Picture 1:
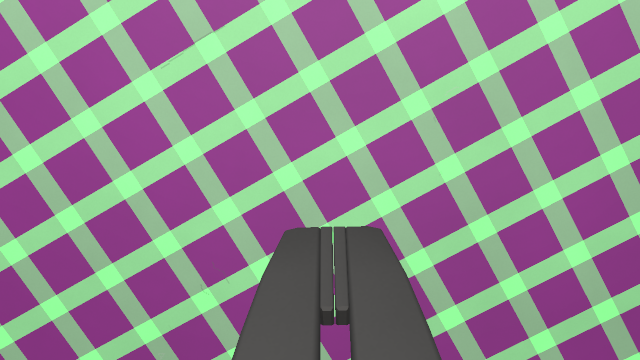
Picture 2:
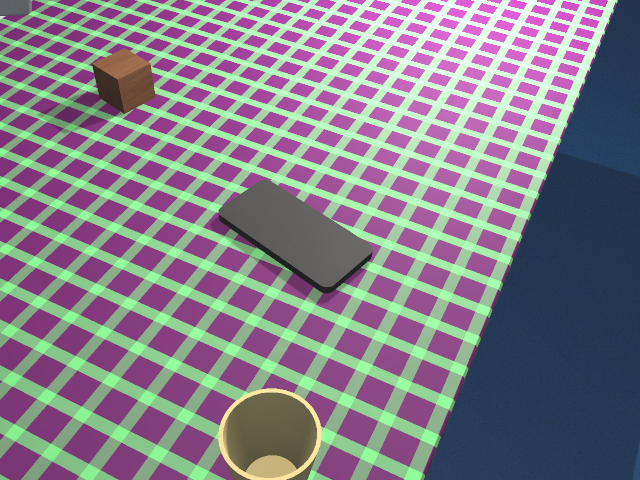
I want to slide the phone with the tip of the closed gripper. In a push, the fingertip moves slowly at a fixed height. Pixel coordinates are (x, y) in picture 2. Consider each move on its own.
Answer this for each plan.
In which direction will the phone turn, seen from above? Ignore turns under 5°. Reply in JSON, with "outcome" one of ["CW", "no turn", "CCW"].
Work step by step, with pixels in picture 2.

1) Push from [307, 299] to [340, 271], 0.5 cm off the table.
Center of mass: [294, 232]
Looking along the push, its line passes 6.8 cm right of the center of mass.
Pushing on the right turns it counterclockwise.
Answer: {"outcome": "CCW"}

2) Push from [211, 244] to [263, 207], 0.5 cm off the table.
Center of mass: [294, 232]
Looking along the push, its line passes 4.8 cm left of the center of mass.
Pushing on the left turns it clockwise.
Answer: {"outcome": "CW"}

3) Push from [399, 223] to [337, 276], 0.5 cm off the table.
Center of mass: [294, 232]
Looking along the push, its line passes 7.0 cm left of the center of mass.
Pushing on the left turns it clockwise.
Answer: {"outcome": "CW"}

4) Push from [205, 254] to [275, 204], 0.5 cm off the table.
Center of mass: [294, 232]
Looking along the push, its line passes 4.2 cm left of the center of mass.
Pushing on the left turns it clockwise.
Answer: {"outcome": "CW"}

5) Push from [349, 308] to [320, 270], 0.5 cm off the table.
Center of mass: [294, 232]
Looking along the push, its line passes 0.2 cm left of the center of mass.
That leaves almost no lever to turn it.
Answer: {"outcome": "no turn"}

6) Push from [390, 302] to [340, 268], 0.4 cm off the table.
Center of mass: [294, 232]
Looking along the push, its line passes 0.4 cm left of the center of mass.
That leaves almost no lever to turn it.
Answer: {"outcome": "no turn"}
